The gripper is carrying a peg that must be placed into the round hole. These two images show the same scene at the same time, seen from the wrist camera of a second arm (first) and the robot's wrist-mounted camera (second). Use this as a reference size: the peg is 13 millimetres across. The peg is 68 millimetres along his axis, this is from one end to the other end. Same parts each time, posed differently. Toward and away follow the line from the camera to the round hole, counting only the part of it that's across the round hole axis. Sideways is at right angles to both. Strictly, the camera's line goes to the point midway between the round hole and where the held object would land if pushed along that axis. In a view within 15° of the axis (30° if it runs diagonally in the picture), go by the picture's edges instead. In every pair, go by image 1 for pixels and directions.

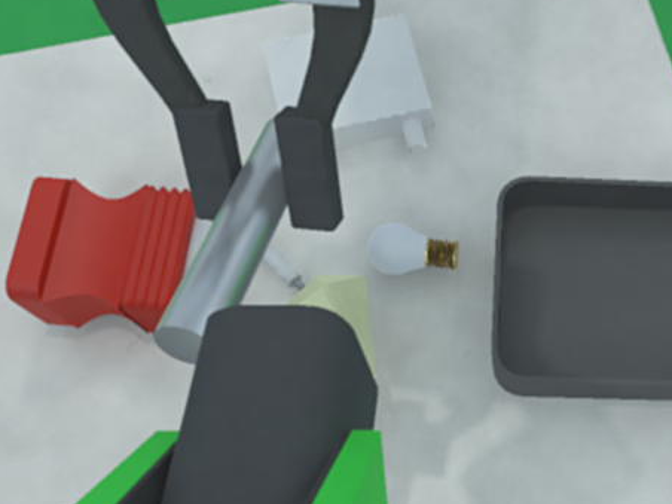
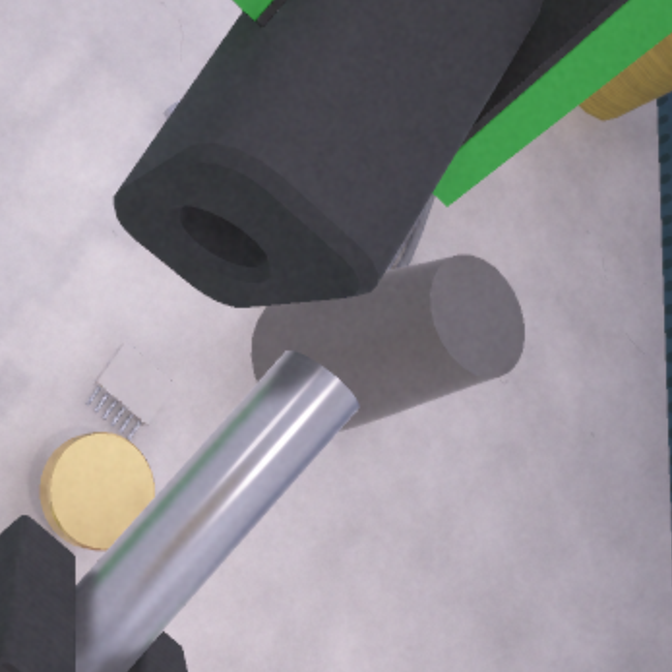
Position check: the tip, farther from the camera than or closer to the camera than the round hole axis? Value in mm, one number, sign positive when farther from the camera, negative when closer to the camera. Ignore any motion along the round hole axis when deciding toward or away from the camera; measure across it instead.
14

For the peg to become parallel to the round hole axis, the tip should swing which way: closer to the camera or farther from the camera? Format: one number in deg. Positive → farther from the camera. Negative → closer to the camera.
4

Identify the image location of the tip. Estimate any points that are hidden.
(185, 346)

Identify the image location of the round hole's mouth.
(302, 355)

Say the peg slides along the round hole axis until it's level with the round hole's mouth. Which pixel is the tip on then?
(180, 363)

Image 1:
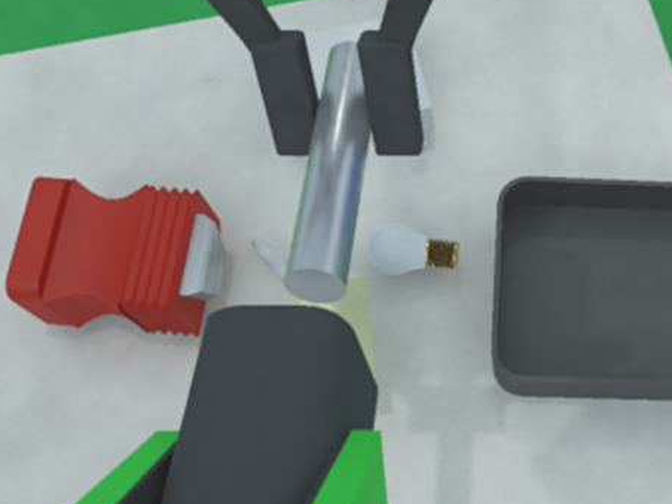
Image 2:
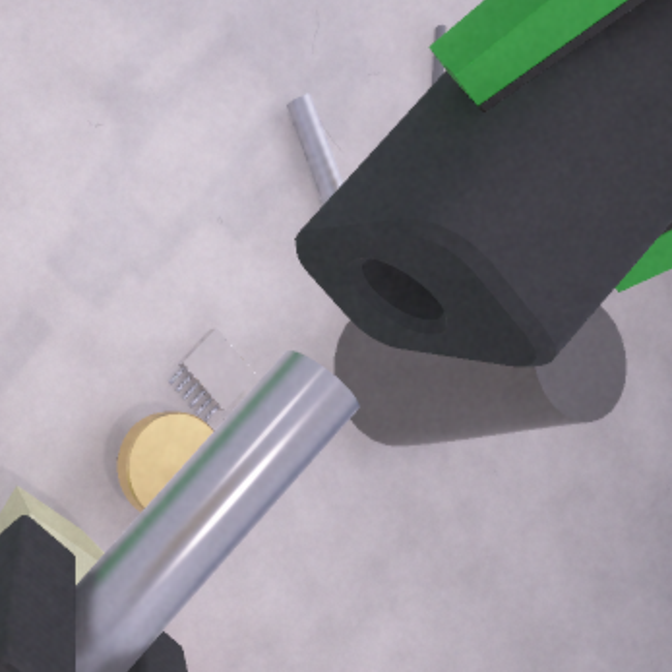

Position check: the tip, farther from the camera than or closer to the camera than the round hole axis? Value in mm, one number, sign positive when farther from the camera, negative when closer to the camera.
0

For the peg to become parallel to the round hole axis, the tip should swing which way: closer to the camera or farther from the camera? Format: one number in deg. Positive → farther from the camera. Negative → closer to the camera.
0

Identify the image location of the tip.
(315, 286)

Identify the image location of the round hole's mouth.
(302, 355)

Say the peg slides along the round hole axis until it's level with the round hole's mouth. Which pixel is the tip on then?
(302, 355)

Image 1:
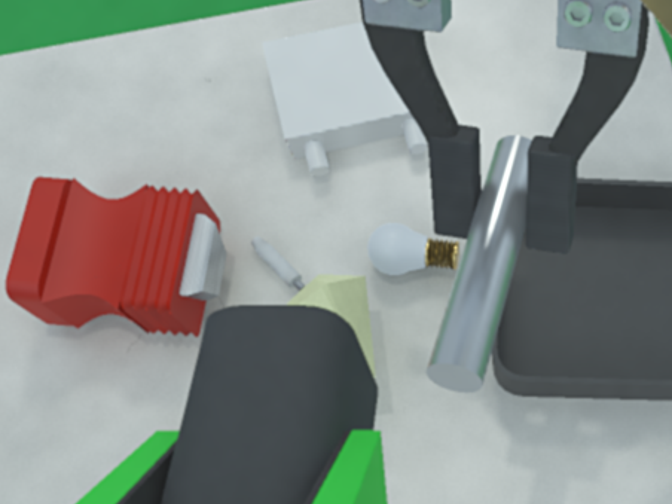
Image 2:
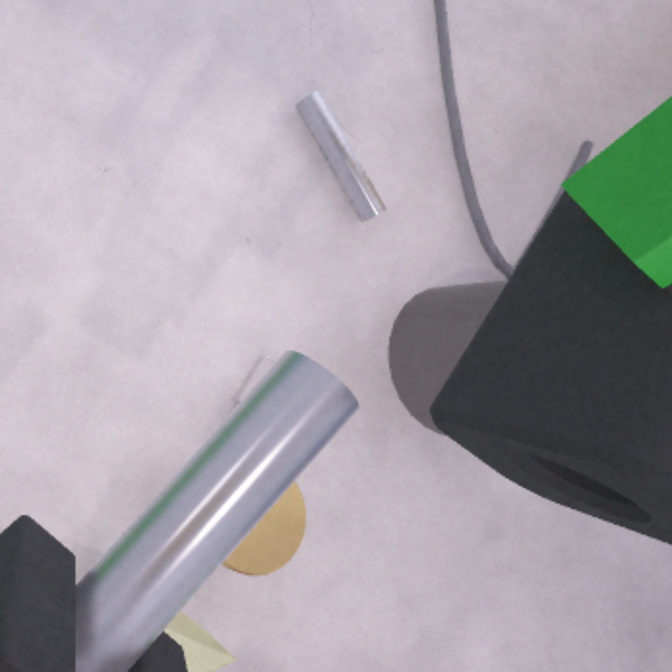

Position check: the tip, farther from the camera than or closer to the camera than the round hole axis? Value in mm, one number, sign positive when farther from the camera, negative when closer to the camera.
10

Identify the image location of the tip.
(454, 378)

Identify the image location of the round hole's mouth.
(302, 355)

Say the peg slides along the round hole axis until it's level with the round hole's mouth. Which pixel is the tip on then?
(453, 395)

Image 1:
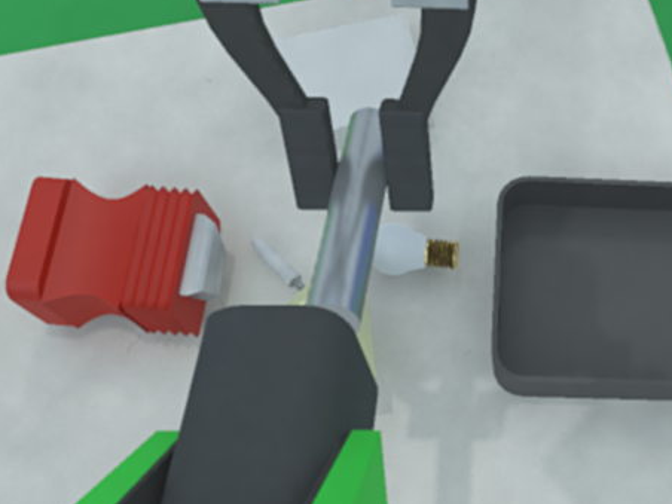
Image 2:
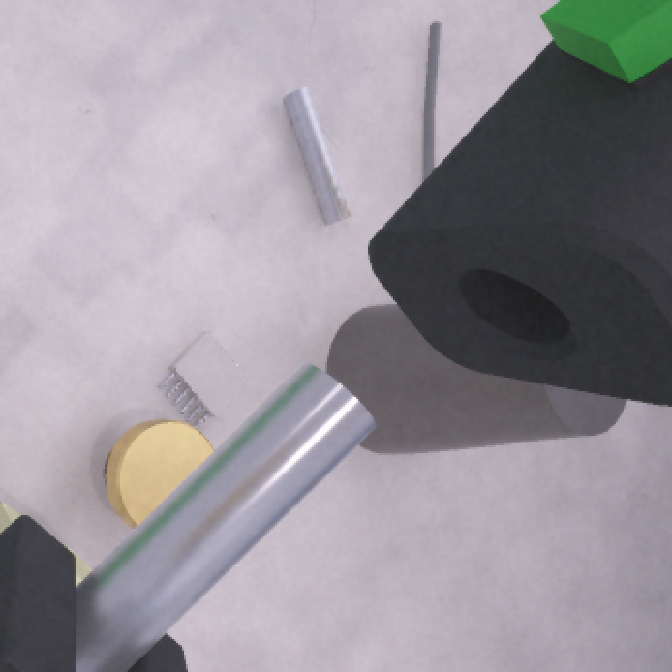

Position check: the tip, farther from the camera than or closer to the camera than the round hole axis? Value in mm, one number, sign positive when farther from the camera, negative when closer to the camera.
14

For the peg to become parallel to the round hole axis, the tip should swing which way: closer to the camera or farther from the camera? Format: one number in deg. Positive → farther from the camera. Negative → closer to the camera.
6

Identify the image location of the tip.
(331, 322)

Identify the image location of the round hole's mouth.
(302, 355)

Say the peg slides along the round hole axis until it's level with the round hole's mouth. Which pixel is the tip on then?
(320, 388)

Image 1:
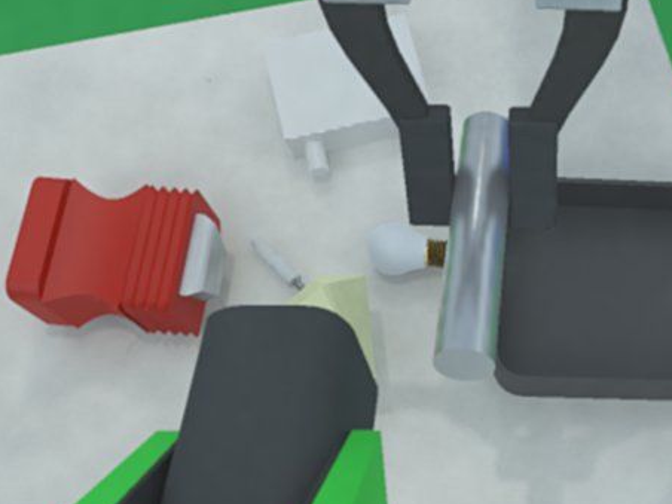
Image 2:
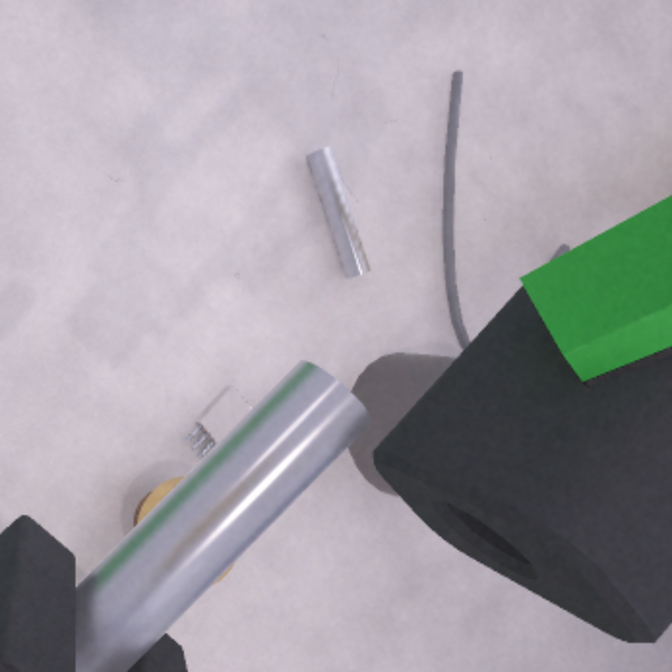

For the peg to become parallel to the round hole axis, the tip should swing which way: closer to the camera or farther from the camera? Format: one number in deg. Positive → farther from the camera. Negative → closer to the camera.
2

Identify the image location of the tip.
(463, 365)

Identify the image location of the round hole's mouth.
(302, 355)

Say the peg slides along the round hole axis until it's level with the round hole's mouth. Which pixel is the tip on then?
(463, 366)
